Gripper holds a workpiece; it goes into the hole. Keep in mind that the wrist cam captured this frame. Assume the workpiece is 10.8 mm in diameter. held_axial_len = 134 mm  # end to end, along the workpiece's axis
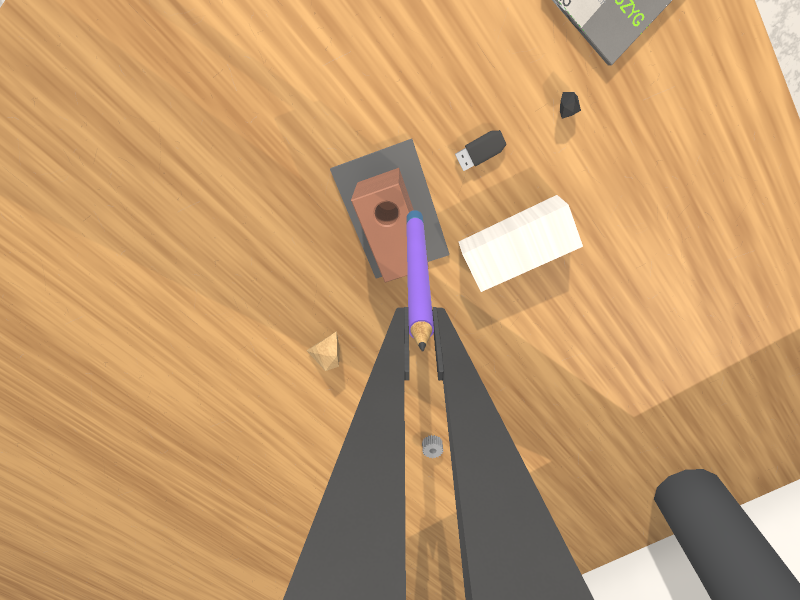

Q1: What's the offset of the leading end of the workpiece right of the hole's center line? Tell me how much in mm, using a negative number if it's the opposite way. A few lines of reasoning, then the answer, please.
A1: Leading end at [414, 217], hole at [386, 214]
Gap along the axis ≈ 10.4 mm
Pushed straight in, it lands at [414, 212]
Its miss has a component of 27.6 px right
Scale that way ≈ 1.49 px/mm
Offset = 27.6 / 1.49 = 18.5 mm
So: 18.5

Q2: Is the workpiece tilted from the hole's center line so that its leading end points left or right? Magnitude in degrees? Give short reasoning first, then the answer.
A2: Leading end at [414, 217]
50 mm back along its center line: [416, 253]
If it were straight, that would be at [416, 245]
The difference has a component of 0.0 px right
At about 1.8 px/mm, that's 0.0 / 1.8 = 0.0 mm
Its tail end leans asin(0.0 / 50) = 0° that way
So: 0 deg

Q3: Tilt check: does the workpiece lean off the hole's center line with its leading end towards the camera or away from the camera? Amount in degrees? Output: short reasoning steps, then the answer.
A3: If it were straight, the workpiece would be seen about 18° from end-on
It's seen about 23° from end-on
Its tail end leans 23 - 18 = 5° away from the camera, so its leading end points towards the camera
So: towards, 5 deg

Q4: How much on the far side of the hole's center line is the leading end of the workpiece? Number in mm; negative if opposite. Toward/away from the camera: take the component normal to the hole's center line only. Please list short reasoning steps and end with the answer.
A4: Leading end at [414, 217], hole at [386, 214]
Gap along the axis ≈ 10.4 mm
Pushed straight in, it lands at [414, 212]
Its miss has a component of 1.7 px towards the camera
Scale that way ≈ 1.45 px/mm
Offset = 1.7 / 1.45 = 1.2 mm
So: -1.2

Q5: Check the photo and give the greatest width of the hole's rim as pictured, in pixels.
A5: 24 px

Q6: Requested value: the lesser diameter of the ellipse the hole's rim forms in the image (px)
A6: 23 px

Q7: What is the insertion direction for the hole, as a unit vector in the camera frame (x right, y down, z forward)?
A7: [-0.01, -0.47, 0.88]

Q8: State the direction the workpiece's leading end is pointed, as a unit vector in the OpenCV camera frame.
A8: [-0.01, -0.55, 0.84]

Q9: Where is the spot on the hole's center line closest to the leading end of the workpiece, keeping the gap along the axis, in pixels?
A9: [386, 218]
